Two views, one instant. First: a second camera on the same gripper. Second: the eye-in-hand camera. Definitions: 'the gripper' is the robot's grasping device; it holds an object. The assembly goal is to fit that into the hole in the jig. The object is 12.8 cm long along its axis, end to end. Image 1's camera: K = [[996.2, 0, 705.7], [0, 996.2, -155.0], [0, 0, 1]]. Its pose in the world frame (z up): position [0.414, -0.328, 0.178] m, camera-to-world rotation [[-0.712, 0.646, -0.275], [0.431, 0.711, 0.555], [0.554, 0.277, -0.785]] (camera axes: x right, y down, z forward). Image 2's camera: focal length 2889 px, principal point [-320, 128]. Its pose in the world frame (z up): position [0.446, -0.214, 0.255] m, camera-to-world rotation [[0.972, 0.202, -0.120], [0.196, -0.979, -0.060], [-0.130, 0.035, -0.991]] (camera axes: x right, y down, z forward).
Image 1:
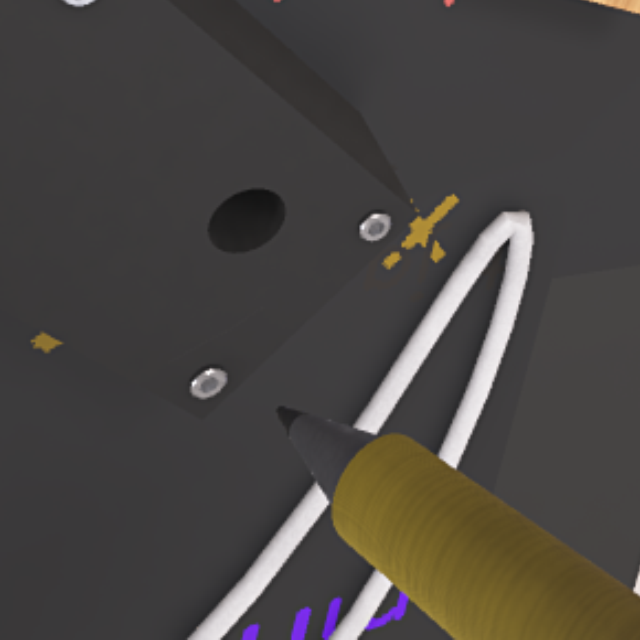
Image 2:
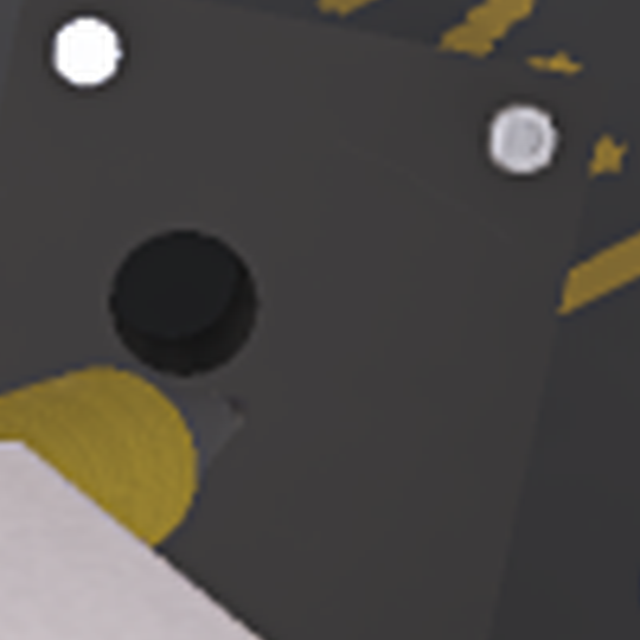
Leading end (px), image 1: [279, 410]
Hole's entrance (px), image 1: [247, 221]
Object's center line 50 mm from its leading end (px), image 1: [536, 611]
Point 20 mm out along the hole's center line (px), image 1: [275, 304]
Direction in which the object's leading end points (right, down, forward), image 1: [-0.73, 0.04, 0.68]
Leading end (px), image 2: [241, 407]
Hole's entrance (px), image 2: [183, 303]
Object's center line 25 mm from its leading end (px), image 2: [94, 466]
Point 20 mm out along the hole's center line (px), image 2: [196, 331]
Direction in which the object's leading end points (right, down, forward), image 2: [0.49, -0.04, 0.87]
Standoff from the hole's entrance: 38.7 mm
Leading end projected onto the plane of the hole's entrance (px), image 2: [208, 339]
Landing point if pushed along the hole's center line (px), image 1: [224, 225]
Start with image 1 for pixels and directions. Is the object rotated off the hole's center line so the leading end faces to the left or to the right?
Left
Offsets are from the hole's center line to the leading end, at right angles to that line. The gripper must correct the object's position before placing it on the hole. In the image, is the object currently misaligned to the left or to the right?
To the left
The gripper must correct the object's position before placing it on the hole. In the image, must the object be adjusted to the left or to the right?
To the right
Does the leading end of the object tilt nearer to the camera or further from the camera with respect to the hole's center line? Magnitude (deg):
Further, 14 degrees
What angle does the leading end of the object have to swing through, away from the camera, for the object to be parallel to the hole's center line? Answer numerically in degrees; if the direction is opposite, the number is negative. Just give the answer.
-14
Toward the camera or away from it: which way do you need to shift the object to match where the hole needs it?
Away
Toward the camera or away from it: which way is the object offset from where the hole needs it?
Toward
